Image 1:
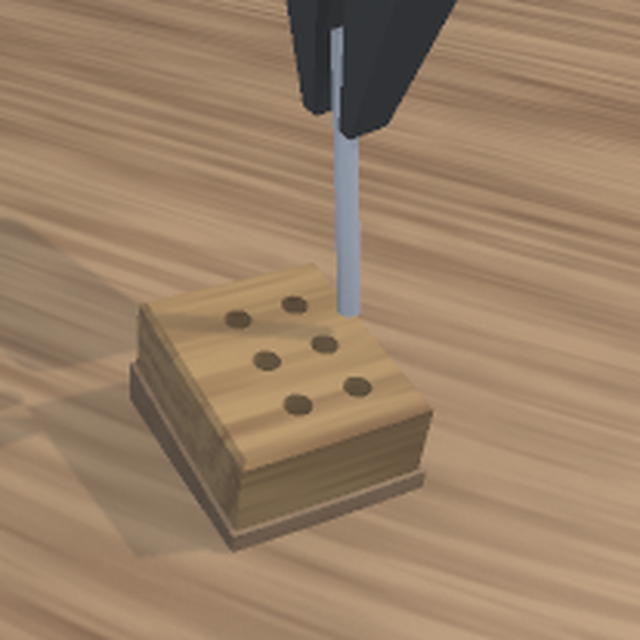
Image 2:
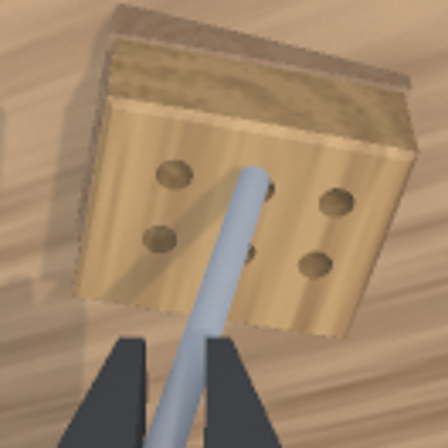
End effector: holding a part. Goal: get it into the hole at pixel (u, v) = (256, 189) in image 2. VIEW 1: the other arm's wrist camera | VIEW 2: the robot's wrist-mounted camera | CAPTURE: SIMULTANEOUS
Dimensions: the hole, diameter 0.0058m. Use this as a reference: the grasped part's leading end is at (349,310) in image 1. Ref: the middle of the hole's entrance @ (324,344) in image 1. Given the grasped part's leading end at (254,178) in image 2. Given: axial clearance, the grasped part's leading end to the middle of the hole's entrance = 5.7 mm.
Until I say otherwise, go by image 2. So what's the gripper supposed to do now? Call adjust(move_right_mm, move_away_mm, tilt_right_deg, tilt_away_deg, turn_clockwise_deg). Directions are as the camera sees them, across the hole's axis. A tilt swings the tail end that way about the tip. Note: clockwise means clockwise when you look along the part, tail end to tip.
adjust(0.2, 6.2, 13, 1, 0)
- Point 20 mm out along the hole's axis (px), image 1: (337,267)
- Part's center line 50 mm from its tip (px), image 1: (344,77)
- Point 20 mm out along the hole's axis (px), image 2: (260,272)
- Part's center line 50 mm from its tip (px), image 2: (171,426)
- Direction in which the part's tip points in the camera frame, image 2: [0.24, -0.61, 0.75]
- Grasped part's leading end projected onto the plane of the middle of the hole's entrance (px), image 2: (253,157)
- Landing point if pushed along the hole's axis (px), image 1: (345,331)
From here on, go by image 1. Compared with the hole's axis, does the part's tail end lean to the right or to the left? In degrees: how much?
Left, 9°
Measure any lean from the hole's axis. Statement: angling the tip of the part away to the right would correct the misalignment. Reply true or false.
false
